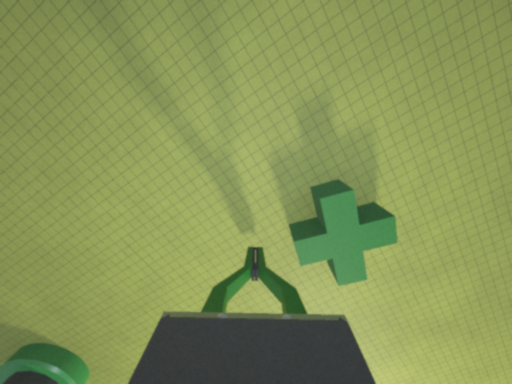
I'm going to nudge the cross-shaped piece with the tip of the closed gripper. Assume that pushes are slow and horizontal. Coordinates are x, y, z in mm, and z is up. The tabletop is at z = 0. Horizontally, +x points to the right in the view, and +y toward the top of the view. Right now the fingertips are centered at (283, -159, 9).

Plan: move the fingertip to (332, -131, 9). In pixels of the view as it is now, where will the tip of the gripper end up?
(313, 224)

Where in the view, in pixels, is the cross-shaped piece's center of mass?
(338, 232)

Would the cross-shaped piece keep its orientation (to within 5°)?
No

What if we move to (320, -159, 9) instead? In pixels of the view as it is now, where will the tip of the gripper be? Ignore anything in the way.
(296, 252)

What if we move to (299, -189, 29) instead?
(273, 295)
